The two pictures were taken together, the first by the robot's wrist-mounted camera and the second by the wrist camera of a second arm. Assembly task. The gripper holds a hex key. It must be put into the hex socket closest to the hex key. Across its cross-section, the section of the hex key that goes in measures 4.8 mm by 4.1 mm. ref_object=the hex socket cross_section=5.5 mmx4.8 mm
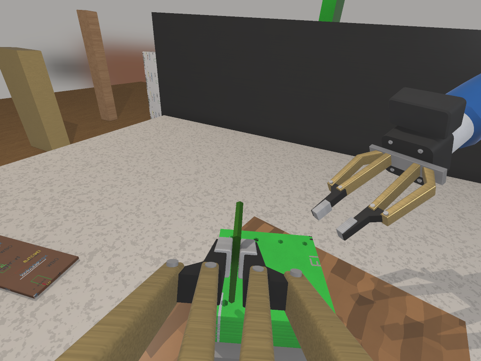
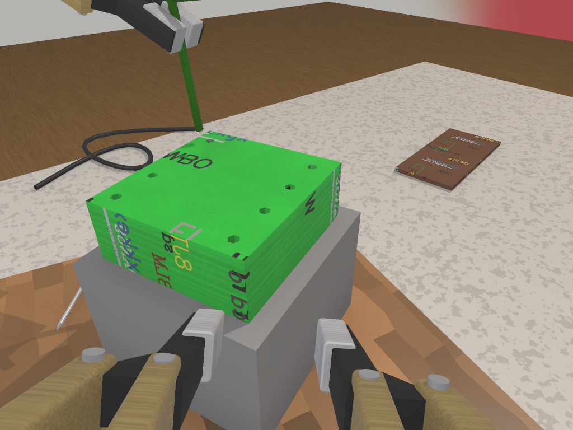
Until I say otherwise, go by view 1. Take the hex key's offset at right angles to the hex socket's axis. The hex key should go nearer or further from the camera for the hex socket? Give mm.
Further, 2.6 mm.
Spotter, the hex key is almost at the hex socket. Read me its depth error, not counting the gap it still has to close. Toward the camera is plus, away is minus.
+2.6 mm
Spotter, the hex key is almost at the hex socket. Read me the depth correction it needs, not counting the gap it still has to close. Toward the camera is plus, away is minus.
-2.6 mm
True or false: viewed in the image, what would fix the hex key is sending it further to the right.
False
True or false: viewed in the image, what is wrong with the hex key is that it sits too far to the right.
True
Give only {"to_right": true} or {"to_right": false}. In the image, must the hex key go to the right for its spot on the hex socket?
{"to_right": false}
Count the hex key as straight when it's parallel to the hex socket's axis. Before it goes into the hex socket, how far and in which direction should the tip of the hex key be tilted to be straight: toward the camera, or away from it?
7° toward the camera
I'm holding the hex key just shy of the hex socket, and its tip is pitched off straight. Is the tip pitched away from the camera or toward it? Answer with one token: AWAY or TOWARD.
AWAY
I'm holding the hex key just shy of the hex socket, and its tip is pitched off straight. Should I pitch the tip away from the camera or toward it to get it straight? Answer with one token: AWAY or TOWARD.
TOWARD
